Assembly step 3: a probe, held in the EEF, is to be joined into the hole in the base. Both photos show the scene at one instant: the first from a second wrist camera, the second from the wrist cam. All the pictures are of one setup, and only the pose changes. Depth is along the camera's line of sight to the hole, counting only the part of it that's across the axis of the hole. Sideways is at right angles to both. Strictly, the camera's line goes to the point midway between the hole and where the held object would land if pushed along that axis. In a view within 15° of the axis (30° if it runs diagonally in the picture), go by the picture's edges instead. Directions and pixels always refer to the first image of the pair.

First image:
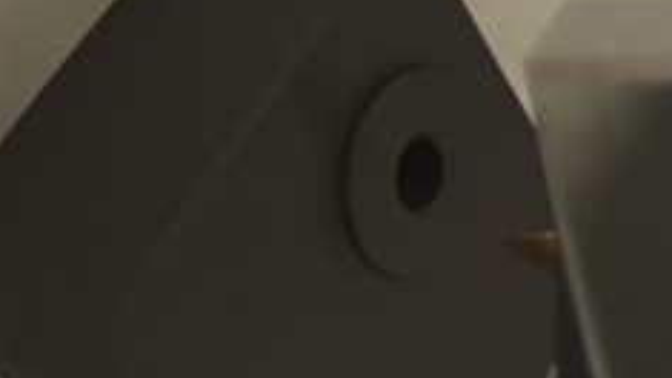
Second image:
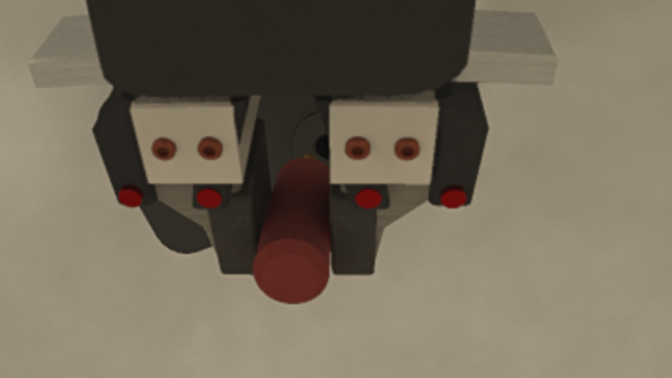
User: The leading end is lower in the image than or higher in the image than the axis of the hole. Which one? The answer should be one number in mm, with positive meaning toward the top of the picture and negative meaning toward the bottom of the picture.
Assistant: -5
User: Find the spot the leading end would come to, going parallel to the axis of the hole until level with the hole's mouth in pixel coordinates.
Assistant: [422, 223]

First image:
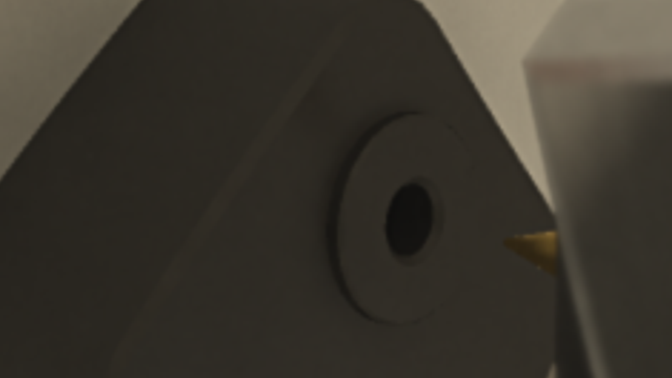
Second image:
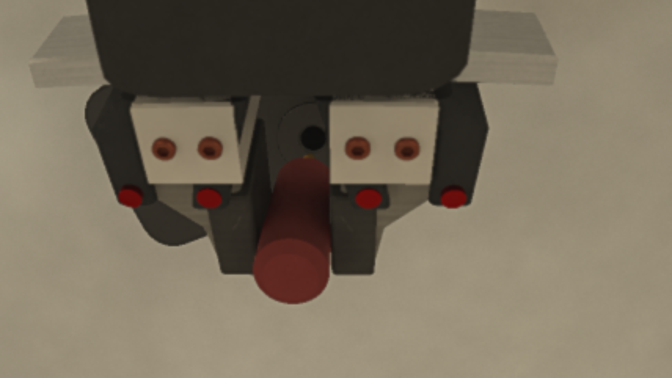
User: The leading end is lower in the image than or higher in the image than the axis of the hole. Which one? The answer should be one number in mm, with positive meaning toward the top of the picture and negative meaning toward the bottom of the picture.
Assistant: 0
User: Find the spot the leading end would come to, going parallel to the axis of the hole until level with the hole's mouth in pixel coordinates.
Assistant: [415, 221]

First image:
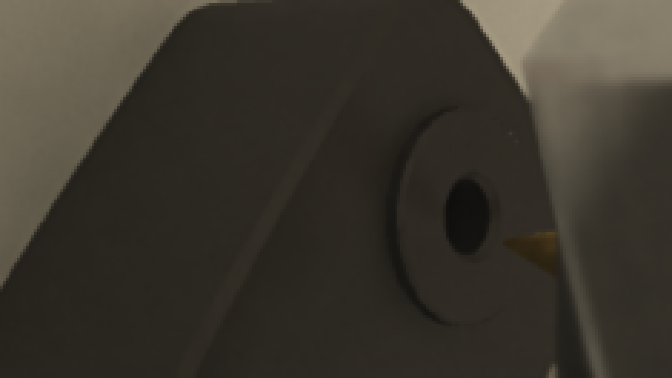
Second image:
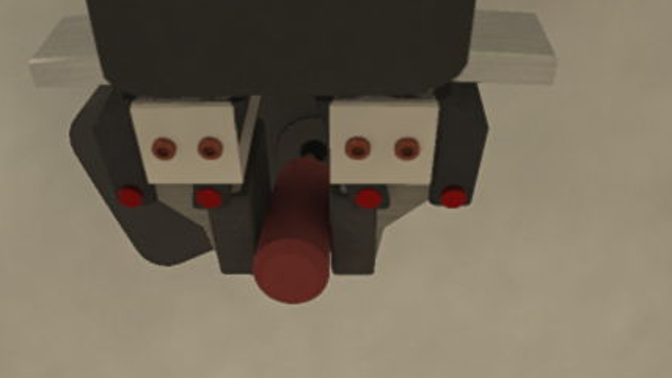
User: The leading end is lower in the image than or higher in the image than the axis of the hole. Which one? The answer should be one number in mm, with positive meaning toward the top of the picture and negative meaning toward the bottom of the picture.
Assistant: -2
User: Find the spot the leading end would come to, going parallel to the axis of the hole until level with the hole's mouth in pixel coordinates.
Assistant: [465, 239]

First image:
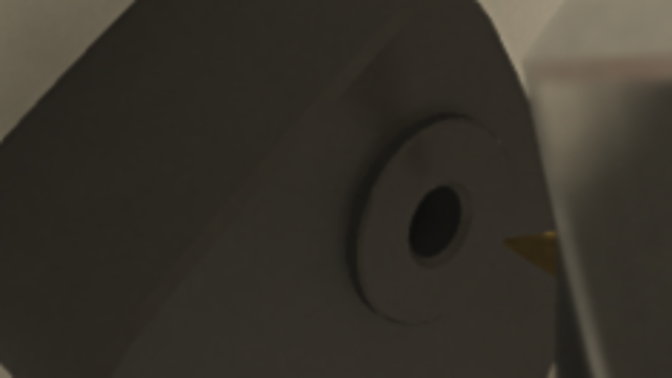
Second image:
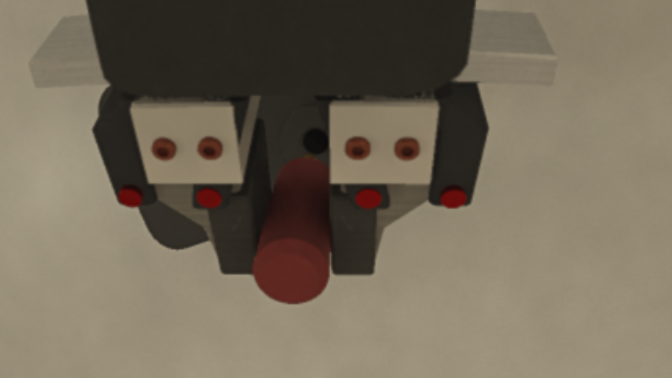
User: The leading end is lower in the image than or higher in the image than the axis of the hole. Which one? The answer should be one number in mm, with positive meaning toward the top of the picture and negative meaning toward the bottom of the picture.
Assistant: 1
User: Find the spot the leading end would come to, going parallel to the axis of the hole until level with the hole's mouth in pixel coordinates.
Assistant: [451, 216]
